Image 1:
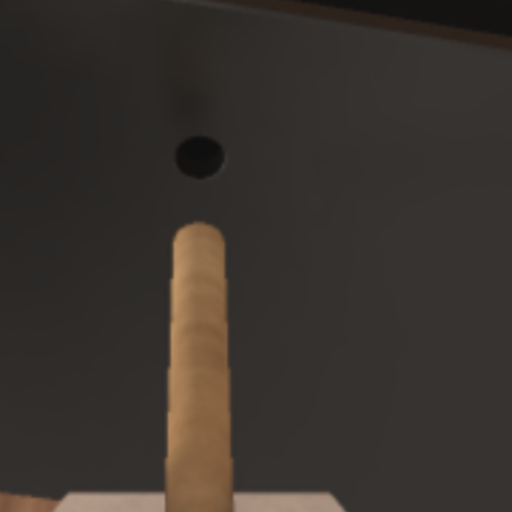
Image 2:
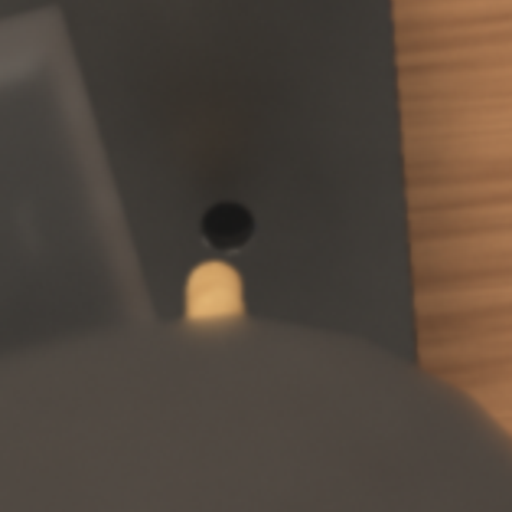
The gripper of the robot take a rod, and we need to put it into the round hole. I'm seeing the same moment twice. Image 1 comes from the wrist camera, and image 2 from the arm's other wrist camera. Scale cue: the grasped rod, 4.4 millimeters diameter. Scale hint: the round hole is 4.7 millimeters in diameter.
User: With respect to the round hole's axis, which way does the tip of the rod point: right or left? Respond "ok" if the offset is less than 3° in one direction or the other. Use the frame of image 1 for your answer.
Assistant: ok
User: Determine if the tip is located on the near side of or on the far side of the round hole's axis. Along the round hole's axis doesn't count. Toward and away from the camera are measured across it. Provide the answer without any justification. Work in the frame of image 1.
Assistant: Far side
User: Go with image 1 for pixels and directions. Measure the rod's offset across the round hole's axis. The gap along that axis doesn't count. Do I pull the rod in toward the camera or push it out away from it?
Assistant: Pull it in toward the camera, 1 mm.
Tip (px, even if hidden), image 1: (199, 241)
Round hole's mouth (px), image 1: (199, 158)
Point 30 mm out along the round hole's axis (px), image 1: (199, 376)
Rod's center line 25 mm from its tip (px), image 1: (199, 457)
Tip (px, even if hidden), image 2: (214, 285)
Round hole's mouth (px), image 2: (227, 227)
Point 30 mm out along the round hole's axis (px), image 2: (236, 391)
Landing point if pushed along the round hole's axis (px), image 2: (212, 230)
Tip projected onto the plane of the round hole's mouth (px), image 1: (199, 170)
